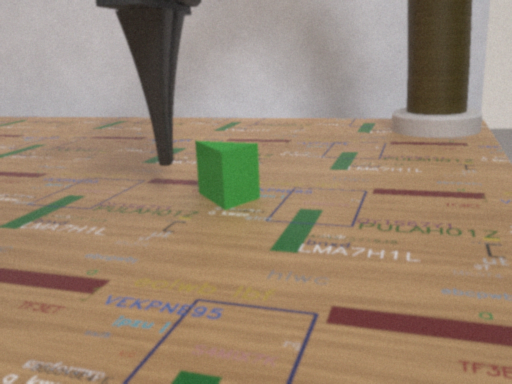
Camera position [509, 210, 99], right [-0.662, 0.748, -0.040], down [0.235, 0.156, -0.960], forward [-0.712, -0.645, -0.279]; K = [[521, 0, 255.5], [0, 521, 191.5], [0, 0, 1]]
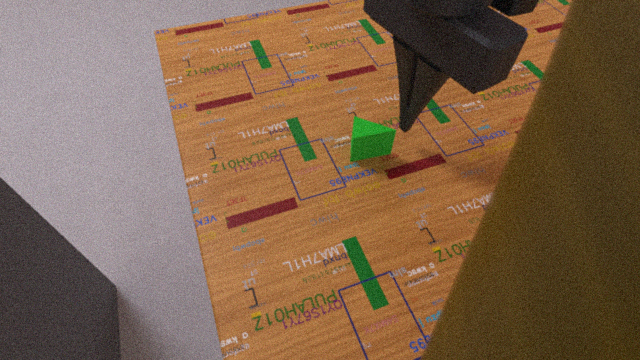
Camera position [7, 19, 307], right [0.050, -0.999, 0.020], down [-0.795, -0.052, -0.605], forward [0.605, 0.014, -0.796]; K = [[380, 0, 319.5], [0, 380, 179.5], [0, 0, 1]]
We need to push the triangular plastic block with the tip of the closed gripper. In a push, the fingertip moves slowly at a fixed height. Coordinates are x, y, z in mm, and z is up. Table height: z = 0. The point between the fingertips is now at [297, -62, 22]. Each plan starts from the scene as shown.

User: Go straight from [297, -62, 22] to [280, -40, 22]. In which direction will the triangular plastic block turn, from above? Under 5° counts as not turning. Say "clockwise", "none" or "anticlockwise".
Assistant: clockwise

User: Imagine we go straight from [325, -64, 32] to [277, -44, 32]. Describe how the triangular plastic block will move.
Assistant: It slides, and turns clockwise by about 20° (seen from above).
